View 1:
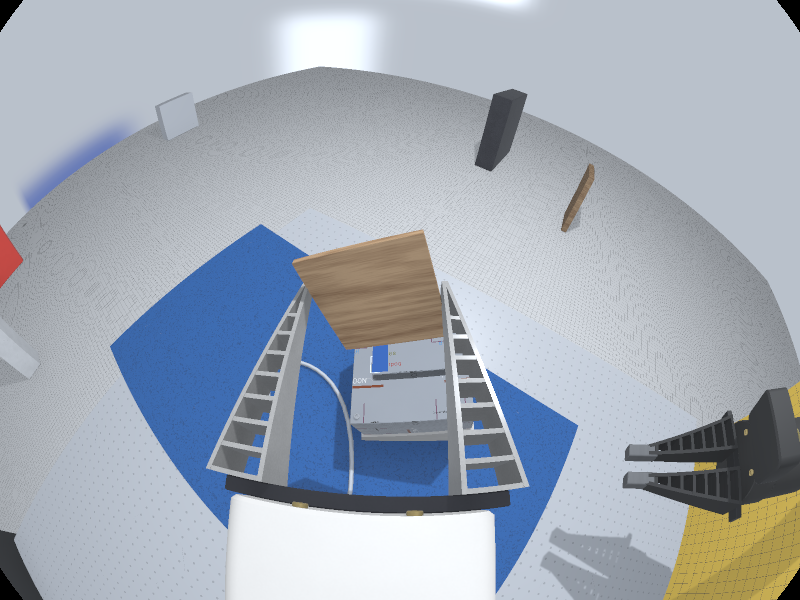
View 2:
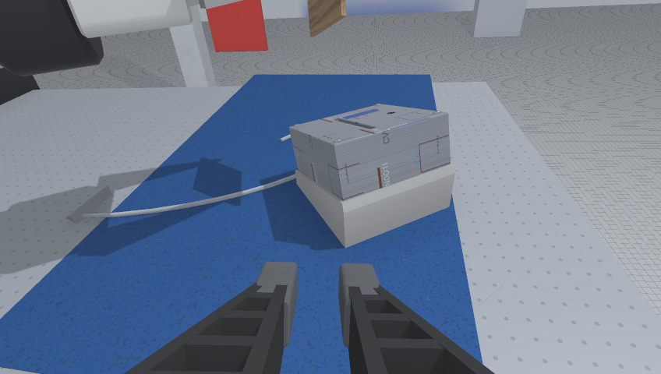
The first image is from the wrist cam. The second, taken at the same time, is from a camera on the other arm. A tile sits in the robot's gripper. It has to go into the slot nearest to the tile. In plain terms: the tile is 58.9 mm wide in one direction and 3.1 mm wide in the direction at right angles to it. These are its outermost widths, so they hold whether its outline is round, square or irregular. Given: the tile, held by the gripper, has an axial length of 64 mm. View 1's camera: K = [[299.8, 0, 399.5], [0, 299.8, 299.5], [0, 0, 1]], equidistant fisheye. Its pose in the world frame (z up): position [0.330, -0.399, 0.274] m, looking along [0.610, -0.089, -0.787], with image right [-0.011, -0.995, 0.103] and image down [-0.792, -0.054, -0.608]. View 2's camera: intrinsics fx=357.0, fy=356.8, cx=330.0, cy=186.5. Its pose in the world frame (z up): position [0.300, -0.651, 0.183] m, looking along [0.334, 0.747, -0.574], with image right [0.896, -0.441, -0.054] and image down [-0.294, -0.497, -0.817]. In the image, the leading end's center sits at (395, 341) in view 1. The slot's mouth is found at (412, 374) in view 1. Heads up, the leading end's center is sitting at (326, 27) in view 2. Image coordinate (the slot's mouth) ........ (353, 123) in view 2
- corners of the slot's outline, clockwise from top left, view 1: (373, 374), (451, 368), (452, 374), (372, 380)
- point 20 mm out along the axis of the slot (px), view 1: (408, 363)
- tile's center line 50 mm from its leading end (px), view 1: (364, 271)
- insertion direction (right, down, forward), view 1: [0.16, 0.60, 0.78]
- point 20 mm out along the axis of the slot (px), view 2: (349, 96)
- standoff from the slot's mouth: 68.9 mm
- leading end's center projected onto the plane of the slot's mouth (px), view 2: (341, 125)
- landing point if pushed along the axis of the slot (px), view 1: (411, 386)
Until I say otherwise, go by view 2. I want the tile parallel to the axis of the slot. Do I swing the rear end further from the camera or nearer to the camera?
nearer
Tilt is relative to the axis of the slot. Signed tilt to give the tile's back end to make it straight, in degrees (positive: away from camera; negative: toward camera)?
-10°
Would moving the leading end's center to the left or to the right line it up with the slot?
right
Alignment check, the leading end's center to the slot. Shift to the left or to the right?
right
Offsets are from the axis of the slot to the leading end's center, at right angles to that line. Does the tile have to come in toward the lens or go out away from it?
out
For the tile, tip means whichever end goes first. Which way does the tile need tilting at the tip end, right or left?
Right
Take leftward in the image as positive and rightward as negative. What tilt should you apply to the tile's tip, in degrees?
-5°
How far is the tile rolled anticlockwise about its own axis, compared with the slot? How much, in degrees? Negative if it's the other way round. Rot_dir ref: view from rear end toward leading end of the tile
-1
